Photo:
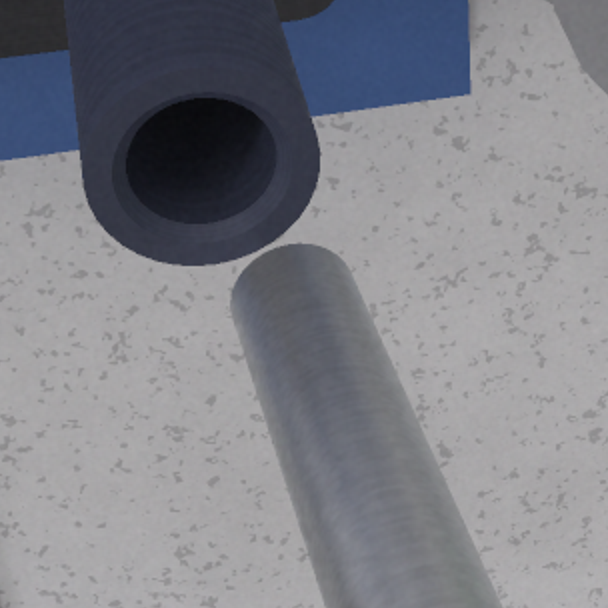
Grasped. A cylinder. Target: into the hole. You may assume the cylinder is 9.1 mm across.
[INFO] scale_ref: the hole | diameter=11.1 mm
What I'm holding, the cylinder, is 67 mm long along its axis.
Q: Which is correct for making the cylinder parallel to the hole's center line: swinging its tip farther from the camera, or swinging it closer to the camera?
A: Closer

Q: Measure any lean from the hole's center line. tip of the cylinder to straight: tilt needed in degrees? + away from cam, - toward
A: -5°

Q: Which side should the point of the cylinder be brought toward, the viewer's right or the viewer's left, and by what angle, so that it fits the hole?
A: The viewer's right, 3°

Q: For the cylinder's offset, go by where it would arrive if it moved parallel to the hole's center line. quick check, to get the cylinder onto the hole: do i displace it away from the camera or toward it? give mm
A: toward the camera, 6.1 mm
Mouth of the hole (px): (203, 169)
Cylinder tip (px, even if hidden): (291, 293)
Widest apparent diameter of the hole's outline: 152 px
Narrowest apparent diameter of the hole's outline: 125 px
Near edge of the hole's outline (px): (188, 107)
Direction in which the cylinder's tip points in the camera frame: [-0.33, -0.44, 0.83]
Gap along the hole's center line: 9.2 mm
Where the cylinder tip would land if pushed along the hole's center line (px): (272, 222)
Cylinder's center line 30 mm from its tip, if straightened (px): (370, 594)
